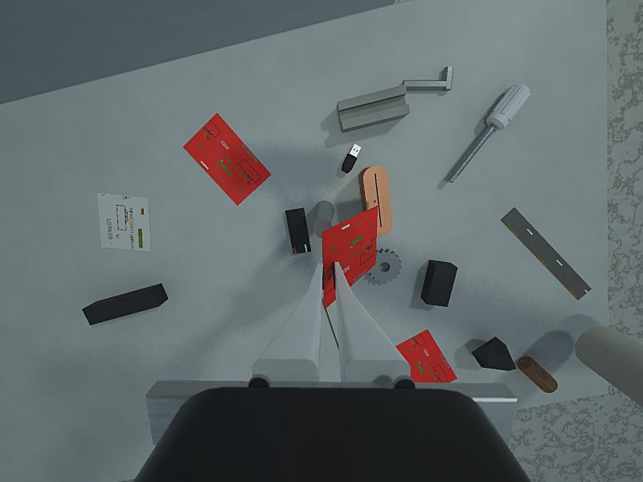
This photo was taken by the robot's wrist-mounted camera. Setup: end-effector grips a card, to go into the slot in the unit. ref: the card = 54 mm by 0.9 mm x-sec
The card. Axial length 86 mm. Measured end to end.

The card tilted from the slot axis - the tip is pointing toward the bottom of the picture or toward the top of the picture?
up

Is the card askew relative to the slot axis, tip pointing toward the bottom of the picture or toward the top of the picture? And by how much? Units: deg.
up, 6°

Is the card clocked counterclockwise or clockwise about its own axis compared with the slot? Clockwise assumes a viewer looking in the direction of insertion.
clockwise

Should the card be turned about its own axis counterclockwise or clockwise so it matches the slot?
counterclockwise

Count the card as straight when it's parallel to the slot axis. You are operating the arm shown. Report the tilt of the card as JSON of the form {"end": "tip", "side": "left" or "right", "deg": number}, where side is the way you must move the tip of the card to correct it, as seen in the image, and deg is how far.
{"end": "tip", "side": "left", "deg": 32}

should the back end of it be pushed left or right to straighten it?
right

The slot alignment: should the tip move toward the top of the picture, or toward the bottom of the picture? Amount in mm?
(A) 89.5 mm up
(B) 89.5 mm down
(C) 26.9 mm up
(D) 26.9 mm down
C

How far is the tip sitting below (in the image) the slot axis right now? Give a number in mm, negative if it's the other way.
+26.9
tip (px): (376, 235)
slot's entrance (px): (378, 200)
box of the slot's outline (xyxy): [374, 174, 381, 225]
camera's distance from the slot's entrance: 29.5 cm
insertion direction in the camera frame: [0.00, -0.22, 0.98]
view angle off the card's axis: 28°
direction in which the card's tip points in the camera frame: [0.53, -0.28, 0.80]

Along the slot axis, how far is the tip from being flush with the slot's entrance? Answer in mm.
Unclear when looking along the axis: roughly 28 to 58 mm. A side view would help.
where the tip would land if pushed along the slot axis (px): (369, 226)
